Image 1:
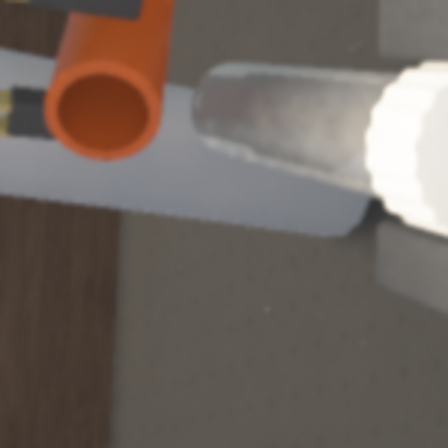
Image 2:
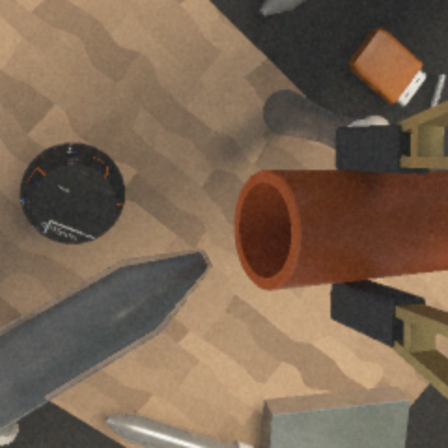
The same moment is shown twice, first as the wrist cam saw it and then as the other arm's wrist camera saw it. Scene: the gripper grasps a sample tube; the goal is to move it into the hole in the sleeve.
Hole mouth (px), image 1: [103, 113]
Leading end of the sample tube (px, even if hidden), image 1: [206, 103]
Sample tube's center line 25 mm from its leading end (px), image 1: [253, 112]
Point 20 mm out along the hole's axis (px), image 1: [92, 167]
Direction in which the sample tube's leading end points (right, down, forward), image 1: [-0.45, -0.05, 0.89]
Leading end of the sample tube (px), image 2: [207, 257]
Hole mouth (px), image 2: [263, 230]
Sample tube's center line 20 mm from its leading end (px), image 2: [125, 305]
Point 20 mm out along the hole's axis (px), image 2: [171, 235]
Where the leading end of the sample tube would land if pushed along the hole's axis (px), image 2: [214, 257]
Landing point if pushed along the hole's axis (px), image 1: [206, 99]

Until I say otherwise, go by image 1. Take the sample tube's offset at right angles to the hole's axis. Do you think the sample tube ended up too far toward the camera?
Yes

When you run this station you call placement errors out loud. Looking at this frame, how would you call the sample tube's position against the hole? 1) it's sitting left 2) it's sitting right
2

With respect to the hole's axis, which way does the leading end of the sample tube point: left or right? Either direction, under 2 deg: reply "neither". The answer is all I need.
Left

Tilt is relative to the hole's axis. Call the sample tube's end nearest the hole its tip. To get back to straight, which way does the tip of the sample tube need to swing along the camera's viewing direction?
Toward the camera

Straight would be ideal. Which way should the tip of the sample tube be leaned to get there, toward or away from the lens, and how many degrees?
Toward the lens, 29.3°

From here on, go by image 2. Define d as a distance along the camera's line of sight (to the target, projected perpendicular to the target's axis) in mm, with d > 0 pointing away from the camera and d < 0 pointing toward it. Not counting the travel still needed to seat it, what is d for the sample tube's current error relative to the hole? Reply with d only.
21

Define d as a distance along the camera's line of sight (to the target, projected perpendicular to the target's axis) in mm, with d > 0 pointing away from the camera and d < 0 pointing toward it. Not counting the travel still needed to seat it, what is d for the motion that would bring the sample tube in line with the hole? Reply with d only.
-21
